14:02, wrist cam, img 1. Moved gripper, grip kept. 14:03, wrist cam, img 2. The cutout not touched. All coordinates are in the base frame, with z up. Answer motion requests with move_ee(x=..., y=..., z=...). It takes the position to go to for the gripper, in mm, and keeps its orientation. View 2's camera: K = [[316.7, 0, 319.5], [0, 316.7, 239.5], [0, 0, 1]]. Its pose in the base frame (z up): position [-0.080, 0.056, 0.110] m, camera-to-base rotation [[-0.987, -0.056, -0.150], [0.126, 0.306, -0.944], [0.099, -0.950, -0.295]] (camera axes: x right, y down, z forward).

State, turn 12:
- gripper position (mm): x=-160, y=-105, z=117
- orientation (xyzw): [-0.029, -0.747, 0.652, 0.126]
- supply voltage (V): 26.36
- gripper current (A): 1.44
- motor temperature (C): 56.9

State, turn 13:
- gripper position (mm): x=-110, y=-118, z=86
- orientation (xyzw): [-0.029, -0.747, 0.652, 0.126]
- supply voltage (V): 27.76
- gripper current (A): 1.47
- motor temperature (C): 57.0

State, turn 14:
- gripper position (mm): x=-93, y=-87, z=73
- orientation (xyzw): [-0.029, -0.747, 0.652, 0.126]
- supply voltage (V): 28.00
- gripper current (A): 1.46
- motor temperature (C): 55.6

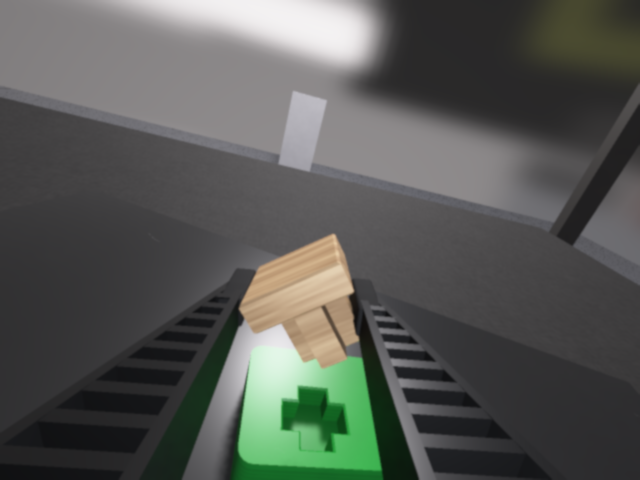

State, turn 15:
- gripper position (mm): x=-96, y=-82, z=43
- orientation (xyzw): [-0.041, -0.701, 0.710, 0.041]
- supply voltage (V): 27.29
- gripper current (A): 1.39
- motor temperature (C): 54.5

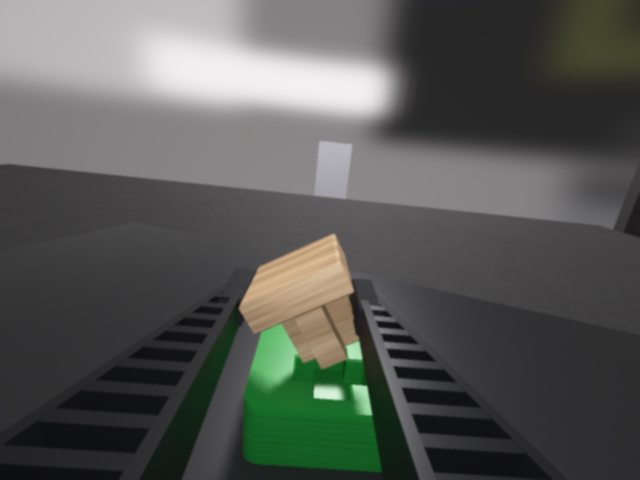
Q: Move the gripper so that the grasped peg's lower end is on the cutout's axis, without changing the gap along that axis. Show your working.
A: Now at x=-96, y=-82, z=43
Move by x=0, y=1, z=0
x: -96 + 0 = -96
y: -82 + 1 = -81
z: 43 + 0 = 43
=> move_ee(x=-96, y=-81, z=43)
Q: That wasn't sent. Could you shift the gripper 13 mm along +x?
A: move_ee(x=-83, y=-82, z=43)
